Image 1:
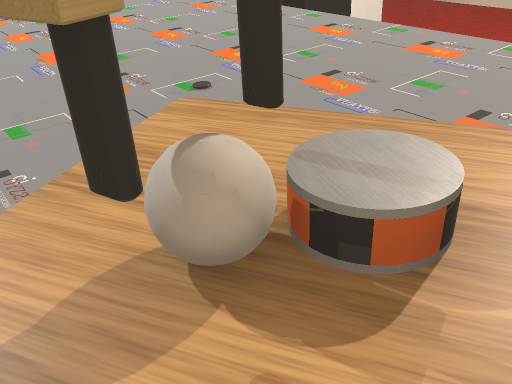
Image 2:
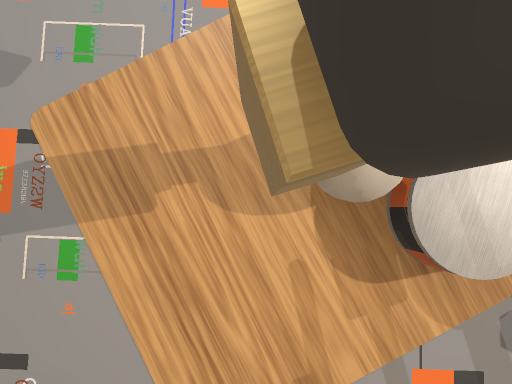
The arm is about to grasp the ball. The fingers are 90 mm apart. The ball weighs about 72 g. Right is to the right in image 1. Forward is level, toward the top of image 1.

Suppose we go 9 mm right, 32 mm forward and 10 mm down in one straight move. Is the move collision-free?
No.
